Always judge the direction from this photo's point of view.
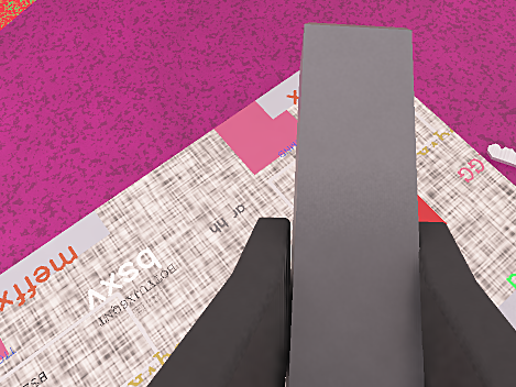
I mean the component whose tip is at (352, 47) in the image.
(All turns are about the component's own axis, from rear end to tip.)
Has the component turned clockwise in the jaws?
Yes
